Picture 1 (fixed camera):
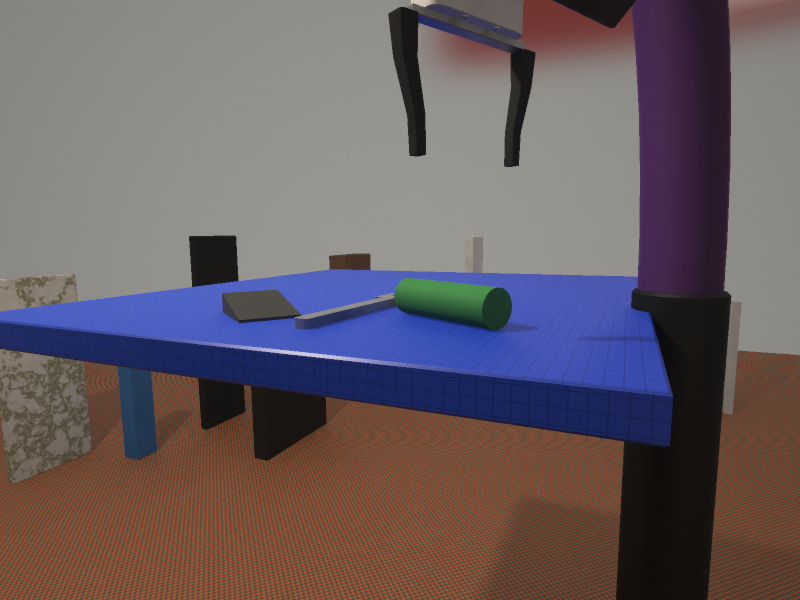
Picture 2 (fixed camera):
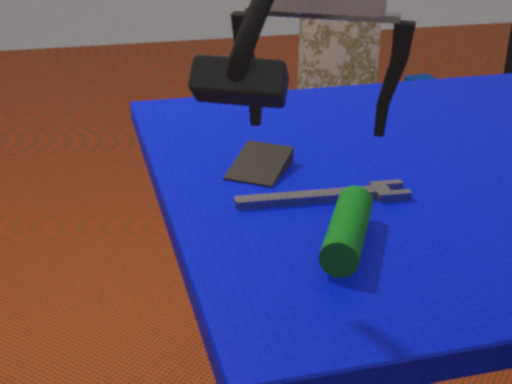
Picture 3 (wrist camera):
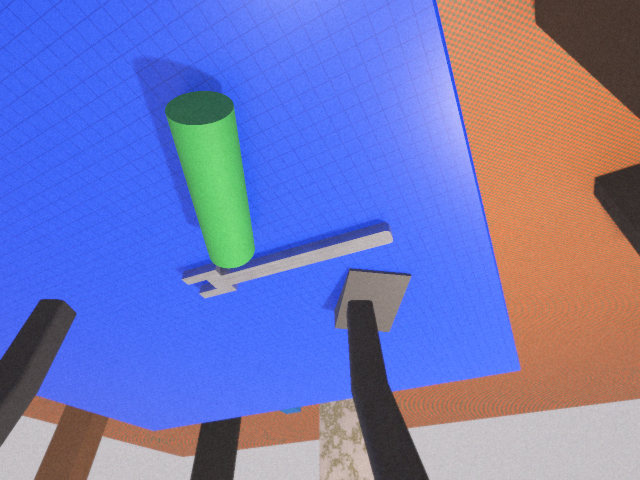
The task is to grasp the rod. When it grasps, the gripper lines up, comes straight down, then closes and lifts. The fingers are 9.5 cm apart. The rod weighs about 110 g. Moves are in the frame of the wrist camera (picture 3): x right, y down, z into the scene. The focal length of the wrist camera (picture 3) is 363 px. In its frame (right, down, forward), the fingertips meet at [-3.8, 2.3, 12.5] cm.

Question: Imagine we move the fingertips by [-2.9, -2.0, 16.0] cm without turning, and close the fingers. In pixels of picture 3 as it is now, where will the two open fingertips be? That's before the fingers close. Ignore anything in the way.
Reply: [174, 244] and [295, 245]

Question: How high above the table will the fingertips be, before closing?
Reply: 1.6 cm

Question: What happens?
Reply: It's held firmly, and lifts cleanly.

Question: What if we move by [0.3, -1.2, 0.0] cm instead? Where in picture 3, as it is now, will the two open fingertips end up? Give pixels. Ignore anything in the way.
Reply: [80, 273] and [356, 274]

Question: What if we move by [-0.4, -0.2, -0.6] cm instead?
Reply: [45, 305] and [335, 306]

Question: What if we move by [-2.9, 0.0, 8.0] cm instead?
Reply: [118, 281] and [286, 281]

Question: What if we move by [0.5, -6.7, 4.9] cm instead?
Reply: [150, 149] and [349, 150]

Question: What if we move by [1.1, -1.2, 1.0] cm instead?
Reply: [120, 268] and [375, 269]

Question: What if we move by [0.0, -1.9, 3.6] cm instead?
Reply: [127, 249] and [341, 250]

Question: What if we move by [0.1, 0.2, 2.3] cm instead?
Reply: [113, 301] and [346, 301]
